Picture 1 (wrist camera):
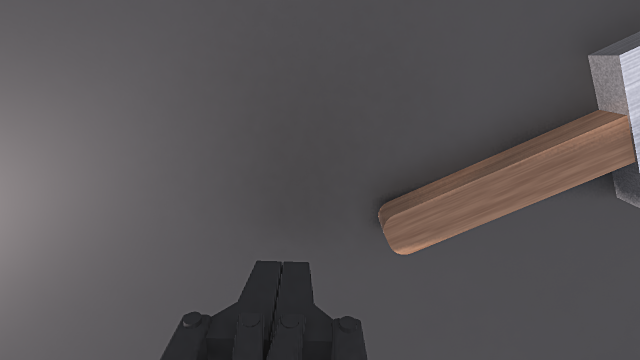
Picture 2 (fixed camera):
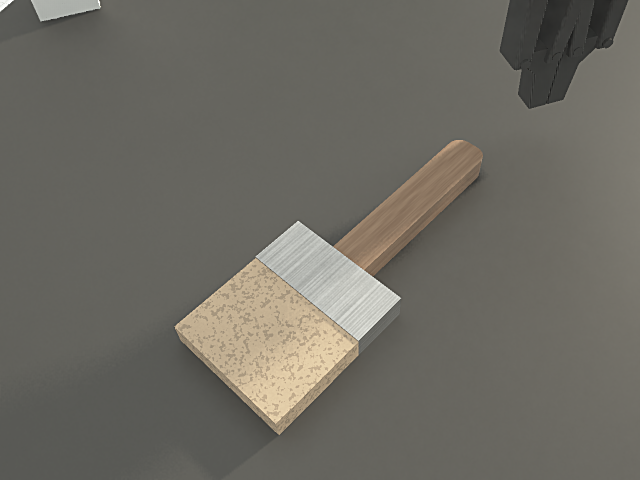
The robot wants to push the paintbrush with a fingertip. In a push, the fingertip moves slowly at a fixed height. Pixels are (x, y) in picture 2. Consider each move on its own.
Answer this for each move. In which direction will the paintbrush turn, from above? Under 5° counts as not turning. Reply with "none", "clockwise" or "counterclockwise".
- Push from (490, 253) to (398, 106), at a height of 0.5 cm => counterclockwise
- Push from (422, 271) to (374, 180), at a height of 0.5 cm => counterclockwise
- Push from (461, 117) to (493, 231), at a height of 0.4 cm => clockwise
